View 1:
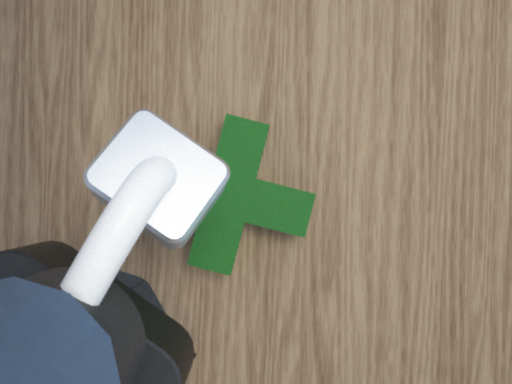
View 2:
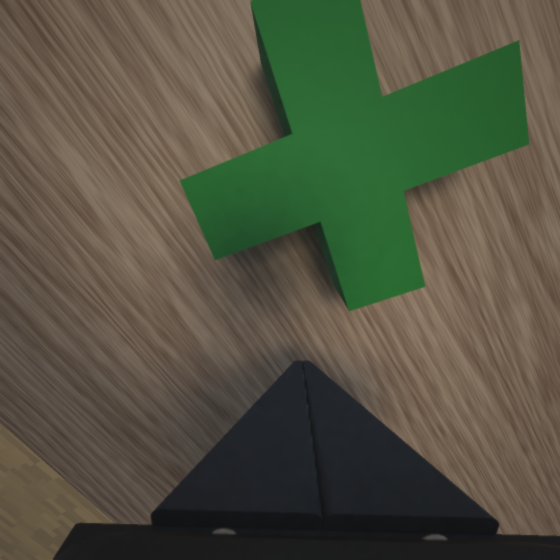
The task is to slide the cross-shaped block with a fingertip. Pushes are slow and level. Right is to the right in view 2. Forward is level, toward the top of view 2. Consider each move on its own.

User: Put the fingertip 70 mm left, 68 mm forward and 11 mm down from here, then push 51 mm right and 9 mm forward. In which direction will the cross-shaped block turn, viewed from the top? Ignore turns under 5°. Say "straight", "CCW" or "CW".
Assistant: straight

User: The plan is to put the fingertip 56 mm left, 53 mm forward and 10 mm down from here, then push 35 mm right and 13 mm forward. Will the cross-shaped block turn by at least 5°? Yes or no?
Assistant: No

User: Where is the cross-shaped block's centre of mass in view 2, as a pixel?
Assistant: [339, 169]

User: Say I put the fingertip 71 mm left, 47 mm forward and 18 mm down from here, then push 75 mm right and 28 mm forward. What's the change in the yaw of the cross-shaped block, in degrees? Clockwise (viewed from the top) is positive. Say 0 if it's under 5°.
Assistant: 0

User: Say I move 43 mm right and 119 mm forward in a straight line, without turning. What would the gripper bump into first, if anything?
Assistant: The cross-shaped block

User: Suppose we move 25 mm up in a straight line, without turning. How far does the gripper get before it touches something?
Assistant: All the way

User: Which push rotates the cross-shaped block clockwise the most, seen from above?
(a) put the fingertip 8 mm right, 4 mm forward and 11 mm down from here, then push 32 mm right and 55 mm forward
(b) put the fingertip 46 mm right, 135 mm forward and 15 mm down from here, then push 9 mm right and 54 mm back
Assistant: (b)

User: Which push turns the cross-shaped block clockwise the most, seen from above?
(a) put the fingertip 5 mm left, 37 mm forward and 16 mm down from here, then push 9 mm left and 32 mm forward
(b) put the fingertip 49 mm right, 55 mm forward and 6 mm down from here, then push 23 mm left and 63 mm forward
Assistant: (a)
